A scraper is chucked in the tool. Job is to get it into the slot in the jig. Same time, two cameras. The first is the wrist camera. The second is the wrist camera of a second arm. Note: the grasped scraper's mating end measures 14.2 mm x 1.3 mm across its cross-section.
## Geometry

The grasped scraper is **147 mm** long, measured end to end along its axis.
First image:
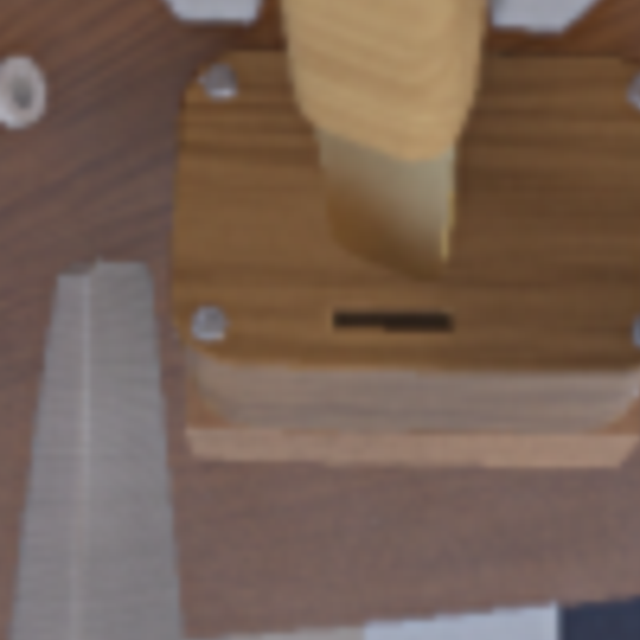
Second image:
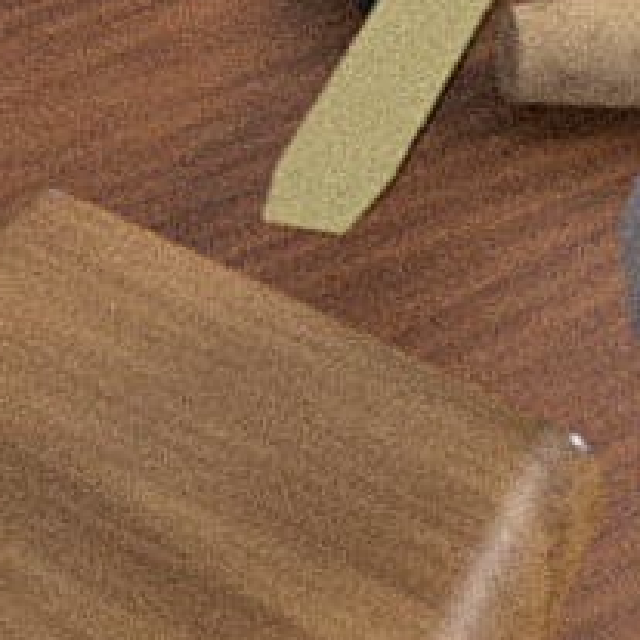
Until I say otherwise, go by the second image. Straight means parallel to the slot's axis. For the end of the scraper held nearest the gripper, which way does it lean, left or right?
left
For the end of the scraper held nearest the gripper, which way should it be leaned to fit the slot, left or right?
right
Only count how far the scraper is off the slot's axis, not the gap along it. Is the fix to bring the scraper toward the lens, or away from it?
Toward the lens, 4 mm.
